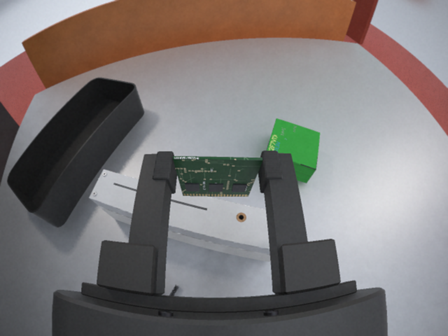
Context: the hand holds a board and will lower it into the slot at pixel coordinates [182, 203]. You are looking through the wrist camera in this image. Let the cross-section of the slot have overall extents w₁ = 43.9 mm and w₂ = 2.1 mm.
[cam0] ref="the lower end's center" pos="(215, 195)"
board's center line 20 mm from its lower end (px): (216, 181)
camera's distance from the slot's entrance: 18.2 cm
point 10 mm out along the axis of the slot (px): (180, 198)
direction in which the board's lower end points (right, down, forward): [-0.06, 0.52, 0.85]
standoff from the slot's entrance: 38 mm
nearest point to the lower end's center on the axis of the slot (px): (173, 182)
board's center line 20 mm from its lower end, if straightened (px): (215, 181)
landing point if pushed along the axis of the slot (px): (216, 214)
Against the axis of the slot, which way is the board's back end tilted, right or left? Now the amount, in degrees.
2° right
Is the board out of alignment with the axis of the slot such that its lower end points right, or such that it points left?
left
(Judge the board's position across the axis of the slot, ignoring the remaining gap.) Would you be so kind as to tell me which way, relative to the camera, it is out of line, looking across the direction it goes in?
Toward the camera
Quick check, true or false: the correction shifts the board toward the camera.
False
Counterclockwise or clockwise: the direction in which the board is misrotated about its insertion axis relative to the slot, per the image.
counterclockwise
